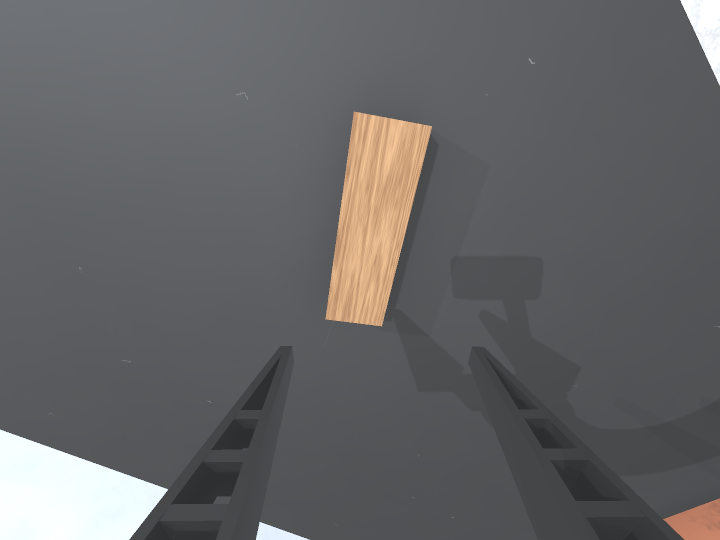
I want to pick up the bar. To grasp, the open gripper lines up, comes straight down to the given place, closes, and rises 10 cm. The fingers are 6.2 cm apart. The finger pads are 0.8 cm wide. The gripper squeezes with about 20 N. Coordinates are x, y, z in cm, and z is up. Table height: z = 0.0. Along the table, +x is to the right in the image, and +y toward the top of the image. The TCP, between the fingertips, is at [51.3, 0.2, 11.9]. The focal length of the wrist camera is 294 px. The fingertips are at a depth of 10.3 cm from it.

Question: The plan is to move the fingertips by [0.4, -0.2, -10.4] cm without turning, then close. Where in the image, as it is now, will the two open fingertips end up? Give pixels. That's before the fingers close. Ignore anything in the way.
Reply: [328, 243] and [421, 244]

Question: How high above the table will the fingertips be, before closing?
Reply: 1.5 cm

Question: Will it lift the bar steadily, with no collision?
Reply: Yes.
